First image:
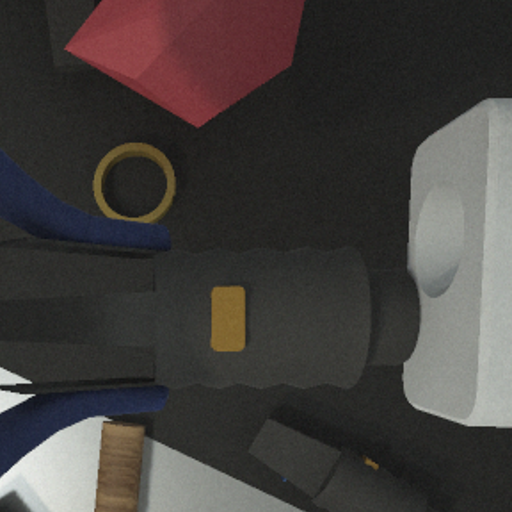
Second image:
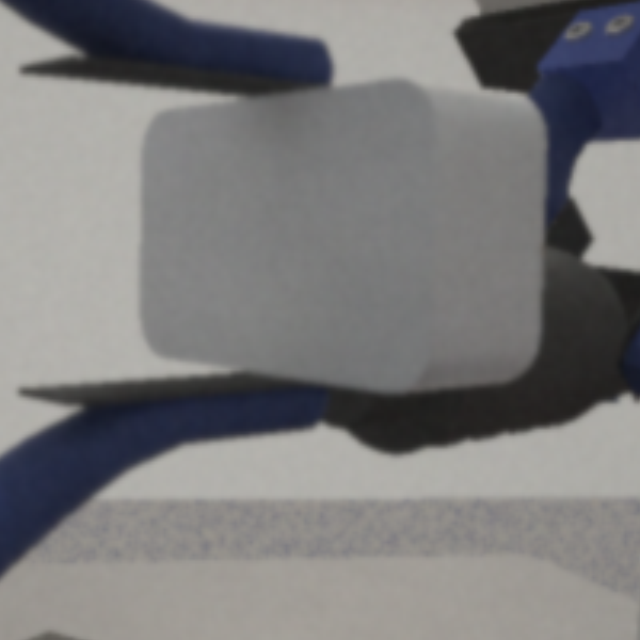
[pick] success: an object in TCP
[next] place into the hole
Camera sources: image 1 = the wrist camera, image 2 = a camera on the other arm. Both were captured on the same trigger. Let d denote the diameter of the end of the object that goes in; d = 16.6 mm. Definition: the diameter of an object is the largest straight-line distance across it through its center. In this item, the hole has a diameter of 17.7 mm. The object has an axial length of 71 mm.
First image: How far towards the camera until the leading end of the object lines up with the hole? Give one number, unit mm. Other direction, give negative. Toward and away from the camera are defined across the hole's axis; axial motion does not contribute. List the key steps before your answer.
The first image: tip at (401,317), hole at (437,239)
The second image: tip at (331,358), hole at (409,251)
Let g be the gap along the axis, d the offset away from the first image's camera, and s the offset downward in the first image
s ≈ 12.5 mm
In the first image it looks 4.5 mm out along the axis: 0.93 g + 0.37 d - 0.02 s = 4.5
In the second image it looks 12.4 mm across the axis (down is positive): 1.0 d + 0.05 s = 12.4
Solving: g = 0.4 mm, d = 11.8 mm
Answer: 11.8
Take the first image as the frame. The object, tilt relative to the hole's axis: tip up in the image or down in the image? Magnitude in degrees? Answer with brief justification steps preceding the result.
Tip at (401,317)
50 mm back along its center line: (112,319)
If it were straight, that would be at (113,313)
The difference has a component of 5.8 px down in the image
At about 5.59 px/mm, that's 5.8 / 5.59 = 1.0 mm
Its tail end leans asin(1.0 / 50) = 1° that way, so its tip points up in the image
Answer: Up, 1 degree
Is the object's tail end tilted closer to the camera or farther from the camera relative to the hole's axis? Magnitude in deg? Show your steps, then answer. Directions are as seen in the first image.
If it were straight, the object would be seen about 70° from end-on
It's seen about 69° from end-on
Its tail end leans 70 - 69 = 1° closer to the camera, so its tip points farther from the camera
Answer: Closer, 1 degree
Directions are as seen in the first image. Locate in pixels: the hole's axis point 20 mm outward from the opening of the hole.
(303,239)
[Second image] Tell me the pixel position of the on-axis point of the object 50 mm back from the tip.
(583,332)
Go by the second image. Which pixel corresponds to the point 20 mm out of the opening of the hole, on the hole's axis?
(527,251)
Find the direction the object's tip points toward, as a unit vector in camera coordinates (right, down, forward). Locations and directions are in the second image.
[-0.79, 0.06, -0.61]
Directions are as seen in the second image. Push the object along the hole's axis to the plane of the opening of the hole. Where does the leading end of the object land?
(329,359)
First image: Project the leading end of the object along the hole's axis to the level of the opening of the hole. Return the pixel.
(403,317)
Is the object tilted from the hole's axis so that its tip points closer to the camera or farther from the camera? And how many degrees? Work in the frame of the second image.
Closer, 1 degree
